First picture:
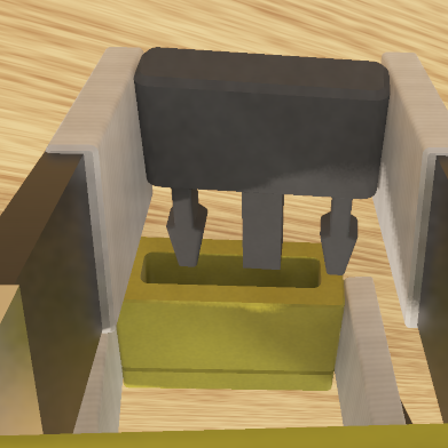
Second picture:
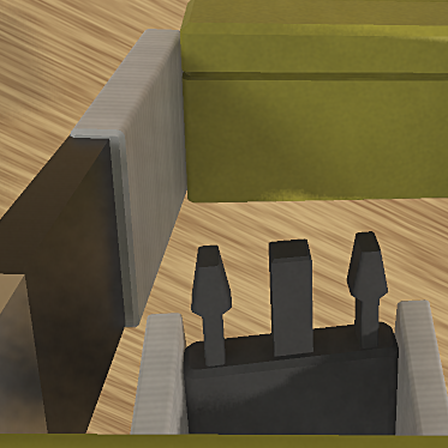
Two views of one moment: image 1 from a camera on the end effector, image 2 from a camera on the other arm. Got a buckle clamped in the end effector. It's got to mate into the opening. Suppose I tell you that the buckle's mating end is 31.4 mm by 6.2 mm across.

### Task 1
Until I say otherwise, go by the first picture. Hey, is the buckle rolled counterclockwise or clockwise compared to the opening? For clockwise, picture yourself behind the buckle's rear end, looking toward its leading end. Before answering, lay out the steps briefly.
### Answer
Across its leading end, its midline runs from (181, 252) to (344, 261)
Matched to the opening, that would run from (180, 256) to (344, 258)
So it's rolled about 4° clockwise
=> clockwise
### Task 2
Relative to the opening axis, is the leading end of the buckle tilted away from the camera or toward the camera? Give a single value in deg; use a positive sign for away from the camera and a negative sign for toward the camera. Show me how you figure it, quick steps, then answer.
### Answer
Leading end at (263, 257)
30 mm back along its center line: (263, 120)
If it were straight, that would be at (270, 118)
The difference has a component of 2.4 px toward the camera
At about 4.06 px/mm, that's 2.4 / 4.06 = 0.6 mm
Its rear end leans asin(0.6 / 30) = 1° that way, so its leading end points away from the camera
=> +1
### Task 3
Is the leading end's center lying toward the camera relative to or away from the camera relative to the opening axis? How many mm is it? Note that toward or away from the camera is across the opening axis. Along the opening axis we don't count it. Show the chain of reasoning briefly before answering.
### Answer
The first picture: leading end at (263, 257), opening at (232, 269)
The second picture: leading end at (289, 248), opening at (323, 176)
Let g be the gap along the axis, d the offset away from the first picture's camera, and s the offset to the right in the first picture
s ≈ 5.4 mm
In the first picture it looks 2.2 mm out along the axis: 0.67 g + 0.74 d - 0.02 s = 2.2
In the second picture it looks 11.5 mm out along the axis: 0.88 g - 0.46 d + 0.03 s = 11.5
Solving: g = 9.9 mm, d = -5.8 mm
=> 5.8 mm toward
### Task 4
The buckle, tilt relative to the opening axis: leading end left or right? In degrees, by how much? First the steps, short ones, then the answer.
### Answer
Leading end at (263, 257)
30 mm back along its center line: (263, 120)
If it were straight, that would be at (270, 118)
The difference has a component of 6.5 px left
At about 6.8 px/mm, that's 6.5 / 6.8 = 1.0 mm
Its rear end leans asin(1.0 / 30) = 2° that way, so its leading end points right
=> 2° right
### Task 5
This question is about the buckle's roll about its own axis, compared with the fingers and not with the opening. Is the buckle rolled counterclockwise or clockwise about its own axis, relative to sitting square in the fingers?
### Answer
clockwise
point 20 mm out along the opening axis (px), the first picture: (233, 190)
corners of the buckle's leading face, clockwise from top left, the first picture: (184, 239), (344, 248), (344, 275), (178, 266)
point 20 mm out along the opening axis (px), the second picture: (320, 280)
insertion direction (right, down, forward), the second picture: [0.06, -0.91, -0.41]
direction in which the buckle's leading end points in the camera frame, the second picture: [0.02, -0.92, -0.39]
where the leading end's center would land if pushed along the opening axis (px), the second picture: (290, 194)
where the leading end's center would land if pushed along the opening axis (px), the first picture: (261, 294)
